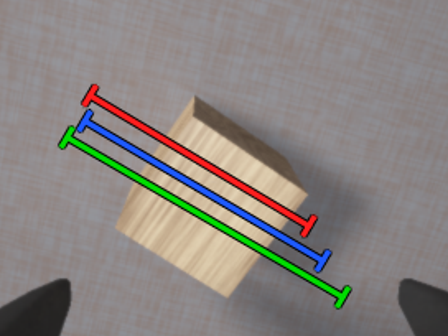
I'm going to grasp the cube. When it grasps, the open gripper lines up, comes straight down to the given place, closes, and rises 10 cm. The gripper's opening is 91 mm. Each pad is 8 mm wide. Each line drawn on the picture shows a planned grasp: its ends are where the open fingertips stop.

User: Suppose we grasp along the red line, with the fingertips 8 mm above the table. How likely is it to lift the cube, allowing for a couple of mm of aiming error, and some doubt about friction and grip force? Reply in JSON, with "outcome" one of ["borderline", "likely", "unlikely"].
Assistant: {"outcome": "likely"}
